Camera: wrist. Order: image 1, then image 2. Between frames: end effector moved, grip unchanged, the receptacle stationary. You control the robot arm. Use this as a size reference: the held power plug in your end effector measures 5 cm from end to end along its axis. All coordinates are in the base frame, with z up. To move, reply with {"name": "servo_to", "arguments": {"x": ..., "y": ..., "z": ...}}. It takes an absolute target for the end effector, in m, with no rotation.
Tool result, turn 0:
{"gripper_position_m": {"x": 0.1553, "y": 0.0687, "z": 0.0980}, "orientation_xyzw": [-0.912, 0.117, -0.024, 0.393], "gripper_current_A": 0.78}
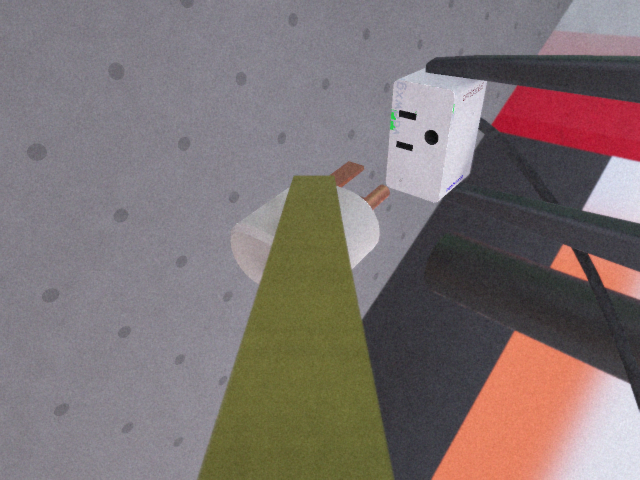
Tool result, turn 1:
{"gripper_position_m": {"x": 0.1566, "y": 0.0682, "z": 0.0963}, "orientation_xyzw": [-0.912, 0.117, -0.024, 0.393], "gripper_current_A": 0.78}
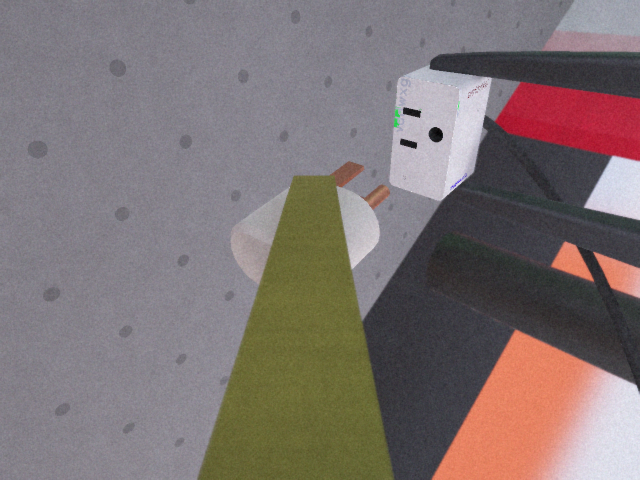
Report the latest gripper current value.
0.78 A
